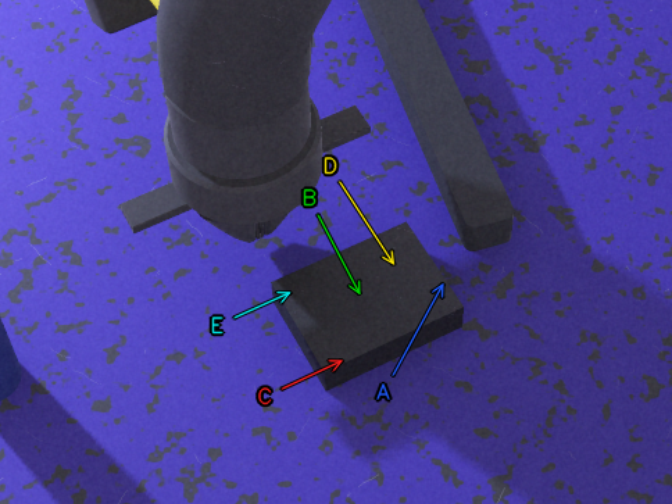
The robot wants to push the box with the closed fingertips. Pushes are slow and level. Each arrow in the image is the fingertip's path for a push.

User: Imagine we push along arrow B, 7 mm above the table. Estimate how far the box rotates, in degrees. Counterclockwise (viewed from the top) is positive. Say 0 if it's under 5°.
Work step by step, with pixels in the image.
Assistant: The push goes from (318, 215) to (359, 293).
In the image, it goes mostly down.
The center of mass is at (367, 304).
The push's line passes through the center of mass.
Pushing down, through the center of mass, slides it with almost no turn.
Answer: 0
